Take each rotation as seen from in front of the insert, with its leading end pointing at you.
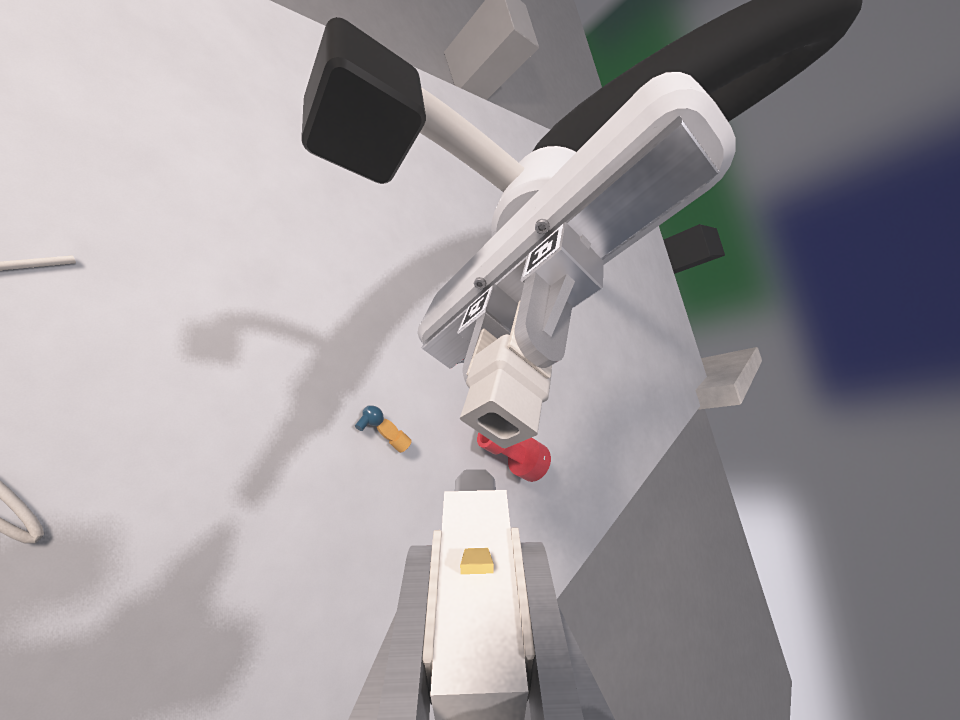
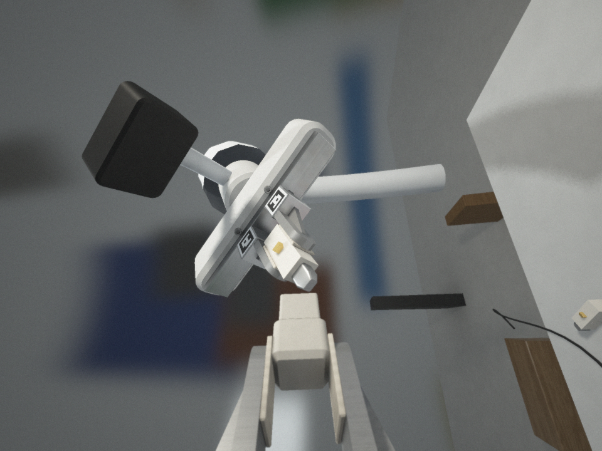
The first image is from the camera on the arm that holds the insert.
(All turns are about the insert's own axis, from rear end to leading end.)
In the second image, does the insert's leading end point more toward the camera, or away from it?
toward
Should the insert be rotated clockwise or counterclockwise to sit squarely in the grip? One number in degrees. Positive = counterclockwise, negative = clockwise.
0.0
